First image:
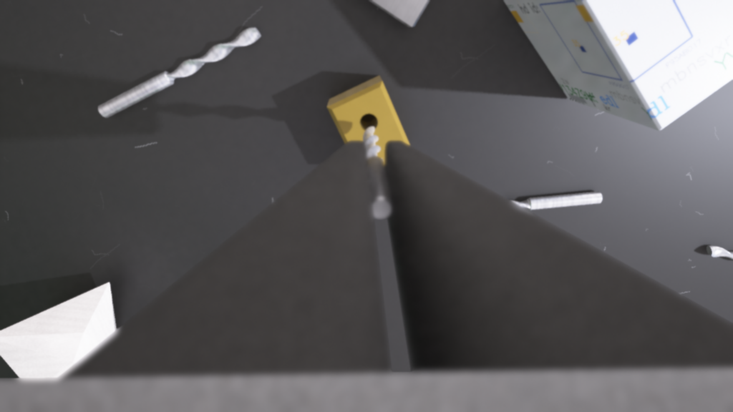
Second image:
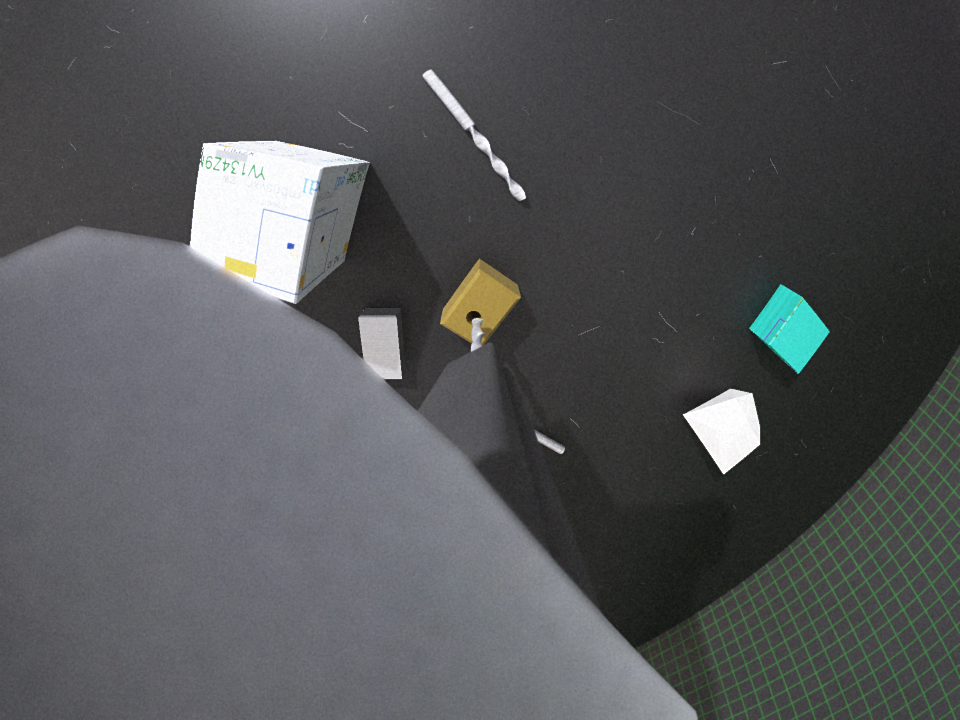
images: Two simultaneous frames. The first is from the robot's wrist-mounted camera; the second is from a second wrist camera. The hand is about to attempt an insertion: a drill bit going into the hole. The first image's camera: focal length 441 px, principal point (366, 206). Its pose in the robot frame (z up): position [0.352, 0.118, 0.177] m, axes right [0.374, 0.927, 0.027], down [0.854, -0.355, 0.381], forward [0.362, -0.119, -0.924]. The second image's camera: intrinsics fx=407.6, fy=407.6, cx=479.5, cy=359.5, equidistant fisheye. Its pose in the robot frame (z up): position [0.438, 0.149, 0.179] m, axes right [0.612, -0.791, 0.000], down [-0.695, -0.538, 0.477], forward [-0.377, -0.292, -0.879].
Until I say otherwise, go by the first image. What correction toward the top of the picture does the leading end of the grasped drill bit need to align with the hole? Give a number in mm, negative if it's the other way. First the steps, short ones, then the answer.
Leading end at (369, 132), hole at (368, 122)
Gap along the axis ≈ 6.1 mm
Pushed straight in, it lands at (369, 129)
Its miss has a component of 6.4 px toward the bottom of the picture
Scale that way ≈ 2.77 px/mm
Offset = 6.4 / 2.77 = 2.3 mm
Answer: 2.3
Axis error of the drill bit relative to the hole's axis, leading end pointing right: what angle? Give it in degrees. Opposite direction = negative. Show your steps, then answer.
Leading end at (369, 132)
50 mm back along its center line: (376, 179)
If it were straight, that would be at (376, 179)
The difference has a component of 0.0 px left
At about 4.12 px/mm, that's 0.0 / 4.12 = 0.0 mm
Its back end leans asin(0.0 / 50) = 0° that way
Answer: 0
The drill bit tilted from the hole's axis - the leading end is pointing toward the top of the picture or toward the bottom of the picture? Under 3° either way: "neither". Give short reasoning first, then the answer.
Leading end at (369, 132)
50 mm back along its center line: (376, 179)
If it were straight, that would be at (376, 179)
The difference has a component of 0.0 px toward the bottom of the picture
At about 3.9 px/mm, that's 0.0 / 3.9 = 0.0 mm
Its back end leans asin(0.0 / 50) = 0° that way
Answer: neither
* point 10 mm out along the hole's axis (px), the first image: (369, 128)
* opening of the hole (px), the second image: (473, 317)
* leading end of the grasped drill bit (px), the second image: (478, 320)
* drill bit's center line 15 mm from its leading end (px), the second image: (478, 336)
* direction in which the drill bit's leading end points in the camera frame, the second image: [0.00, -0.48, 0.88]
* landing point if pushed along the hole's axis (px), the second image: (478, 315)
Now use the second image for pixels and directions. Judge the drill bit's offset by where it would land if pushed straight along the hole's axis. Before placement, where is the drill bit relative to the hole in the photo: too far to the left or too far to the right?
It's too far to the right.
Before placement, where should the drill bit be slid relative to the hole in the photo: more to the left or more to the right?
It should be slid more to the left.
